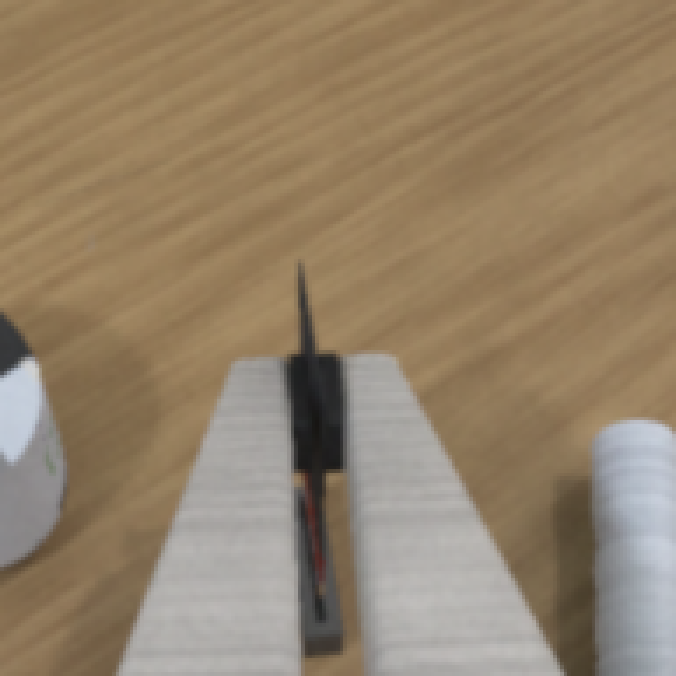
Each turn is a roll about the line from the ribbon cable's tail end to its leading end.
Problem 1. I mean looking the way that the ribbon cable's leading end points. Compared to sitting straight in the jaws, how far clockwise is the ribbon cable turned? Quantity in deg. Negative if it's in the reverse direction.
-5.2
